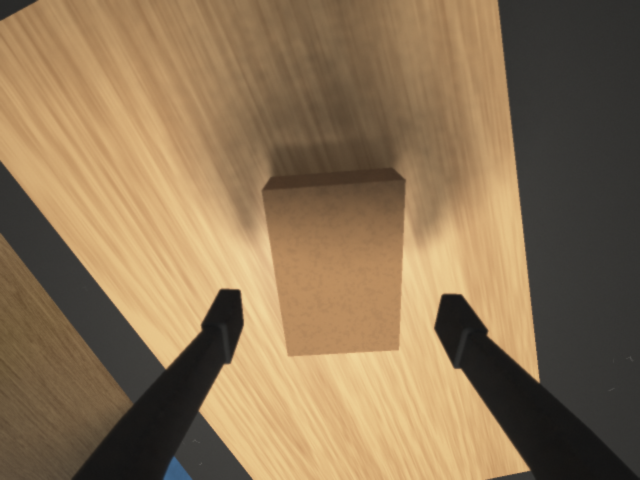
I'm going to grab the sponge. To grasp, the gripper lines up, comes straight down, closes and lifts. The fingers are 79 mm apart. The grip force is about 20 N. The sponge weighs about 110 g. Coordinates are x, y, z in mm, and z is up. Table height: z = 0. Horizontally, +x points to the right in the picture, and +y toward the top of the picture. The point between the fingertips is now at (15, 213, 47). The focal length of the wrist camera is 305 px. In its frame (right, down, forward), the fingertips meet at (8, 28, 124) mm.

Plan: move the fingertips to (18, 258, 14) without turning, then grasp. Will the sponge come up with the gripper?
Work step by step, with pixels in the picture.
Open fingertips: (256, 179) and (433, 183)
Their height above the table: 14 mm
Way in: clear.
The fingers overlap it by 12 mm from their tips.
Width at the pads: 59 mm
Once gripped, the pads press on it head-on.
Weight: about 110 g
Center of mass: (337, 266), 43 mm horizontally from the middle of where it's gripped
The pads can hold that.
Answer: Yes.

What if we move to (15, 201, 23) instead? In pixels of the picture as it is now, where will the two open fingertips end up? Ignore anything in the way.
(256, 297) and (416, 300)

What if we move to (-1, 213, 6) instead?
(230, 259) and (379, 262)

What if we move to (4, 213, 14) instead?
(236, 267) and (393, 270)

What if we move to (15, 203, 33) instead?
(252, 306) and (422, 310)
